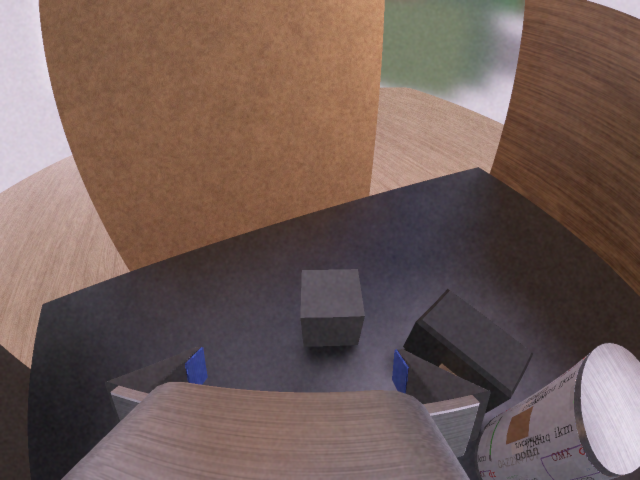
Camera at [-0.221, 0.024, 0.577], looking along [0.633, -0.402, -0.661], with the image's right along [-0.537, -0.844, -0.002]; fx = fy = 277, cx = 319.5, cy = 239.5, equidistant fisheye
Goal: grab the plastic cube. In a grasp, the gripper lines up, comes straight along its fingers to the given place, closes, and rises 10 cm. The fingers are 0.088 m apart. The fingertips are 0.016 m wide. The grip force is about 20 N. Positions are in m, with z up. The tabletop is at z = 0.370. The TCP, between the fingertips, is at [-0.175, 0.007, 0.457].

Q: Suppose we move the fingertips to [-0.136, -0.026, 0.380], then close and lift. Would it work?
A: No.

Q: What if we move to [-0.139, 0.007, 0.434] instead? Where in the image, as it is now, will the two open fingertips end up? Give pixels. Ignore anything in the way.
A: [200, 331] and [345, 335]

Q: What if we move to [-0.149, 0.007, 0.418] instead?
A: [213, 355] and [352, 359]
